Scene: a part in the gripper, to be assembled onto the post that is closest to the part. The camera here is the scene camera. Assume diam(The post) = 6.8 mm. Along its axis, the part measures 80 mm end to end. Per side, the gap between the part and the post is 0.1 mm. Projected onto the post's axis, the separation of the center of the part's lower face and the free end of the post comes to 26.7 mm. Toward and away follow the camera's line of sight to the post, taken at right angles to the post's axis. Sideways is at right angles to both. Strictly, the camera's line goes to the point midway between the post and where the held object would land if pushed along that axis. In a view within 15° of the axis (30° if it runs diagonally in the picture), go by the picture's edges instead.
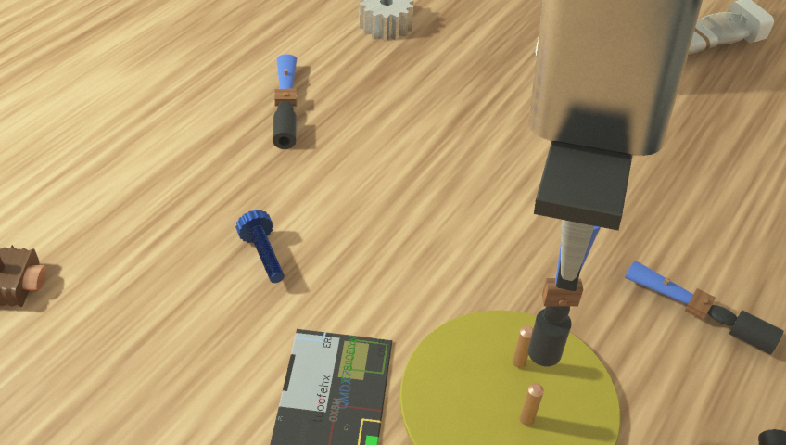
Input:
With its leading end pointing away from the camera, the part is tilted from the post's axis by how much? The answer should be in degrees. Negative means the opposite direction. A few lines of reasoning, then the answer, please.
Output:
Leading end at x=544, y=352
30 mm back along its center line: x=557, y=309
If it were straight, that would be at x=558, y=308
The difference has a component of 0.5 px closer to the camera
At about 2.0 px/mm, that's 0.5 / 2.0 = 0.2 mm
Its top leans asin(0.2 / 30) = 0° that way
So: 0
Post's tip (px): x=536, y=388
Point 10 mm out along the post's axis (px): x=540, y=375
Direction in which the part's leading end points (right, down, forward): [-0.03, 0.67, 0.75]
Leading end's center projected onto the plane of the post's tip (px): x=533, y=387
